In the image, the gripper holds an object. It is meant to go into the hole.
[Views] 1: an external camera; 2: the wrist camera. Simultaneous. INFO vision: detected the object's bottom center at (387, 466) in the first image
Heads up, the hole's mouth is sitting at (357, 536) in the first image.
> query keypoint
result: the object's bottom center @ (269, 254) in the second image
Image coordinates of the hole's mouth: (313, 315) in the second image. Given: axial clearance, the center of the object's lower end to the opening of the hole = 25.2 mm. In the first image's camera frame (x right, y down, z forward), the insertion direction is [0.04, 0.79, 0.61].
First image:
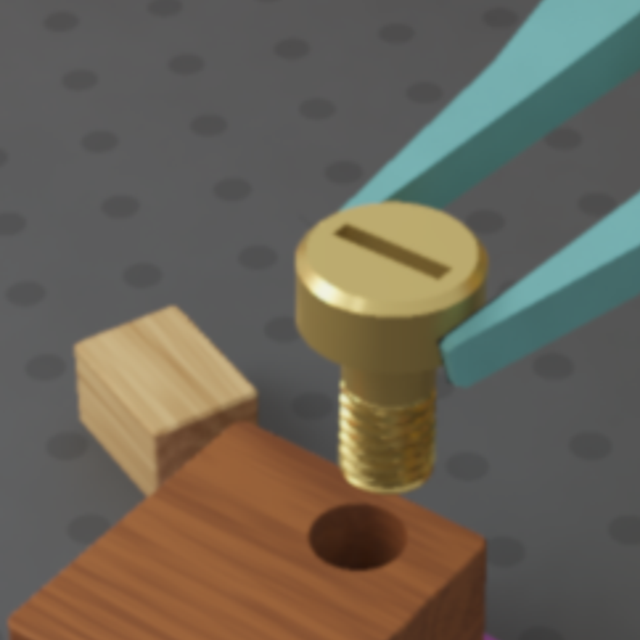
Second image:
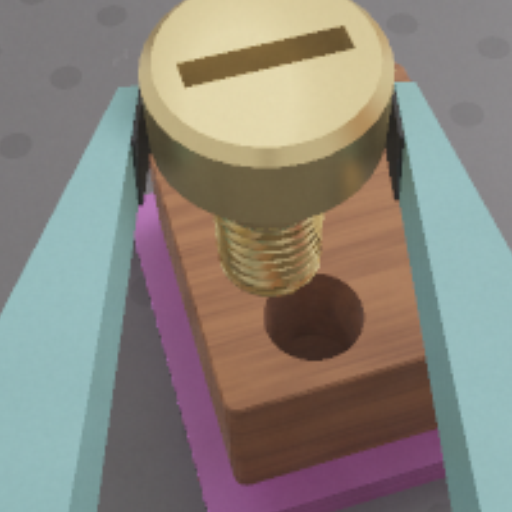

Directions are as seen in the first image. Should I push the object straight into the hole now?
Not yet. Swing the object's rear end 2° toward the viewer, pivoting on its bottom. Shift the object 6.2 mm to the left and 5.9 mm away from the viewer. Then push it straight in.
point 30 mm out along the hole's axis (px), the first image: (357, 430)
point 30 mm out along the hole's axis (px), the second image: (313, 233)
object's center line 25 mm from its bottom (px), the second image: (268, 176)
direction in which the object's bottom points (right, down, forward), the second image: [0.02, 0.59, 0.81]
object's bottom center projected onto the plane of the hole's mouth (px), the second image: (273, 321)
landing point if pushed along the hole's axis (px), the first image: (387, 556)

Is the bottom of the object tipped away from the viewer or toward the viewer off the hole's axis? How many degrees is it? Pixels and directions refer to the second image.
2° away

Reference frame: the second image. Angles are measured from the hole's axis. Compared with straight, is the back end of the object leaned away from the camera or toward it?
Toward the camera
